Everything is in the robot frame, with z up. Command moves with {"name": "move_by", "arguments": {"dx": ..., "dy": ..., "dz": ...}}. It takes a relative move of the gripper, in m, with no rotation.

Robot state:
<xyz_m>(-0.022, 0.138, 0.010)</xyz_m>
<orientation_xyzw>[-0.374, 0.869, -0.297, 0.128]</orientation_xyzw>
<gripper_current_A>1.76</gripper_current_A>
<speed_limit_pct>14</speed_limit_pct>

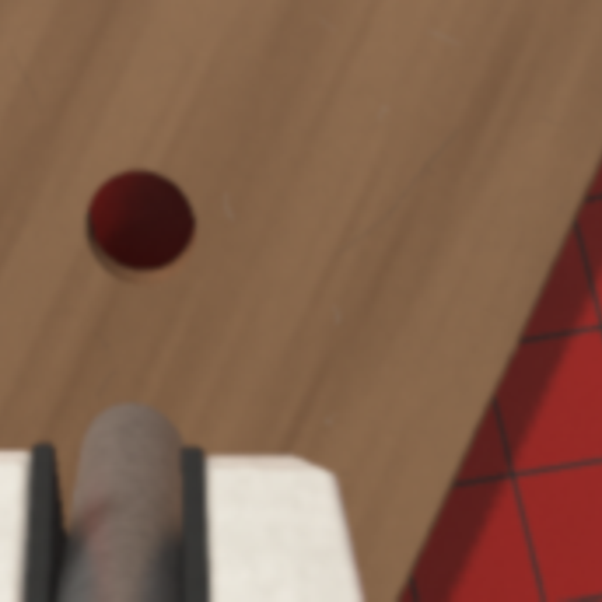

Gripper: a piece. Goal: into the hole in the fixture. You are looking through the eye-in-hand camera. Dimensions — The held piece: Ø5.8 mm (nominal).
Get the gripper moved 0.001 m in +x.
{"name": "move_by", "arguments": {"dx": 0.001, "dy": 0.000, "dz": 0.000}}
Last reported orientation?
[-0.374, 0.869, -0.297, 0.128]
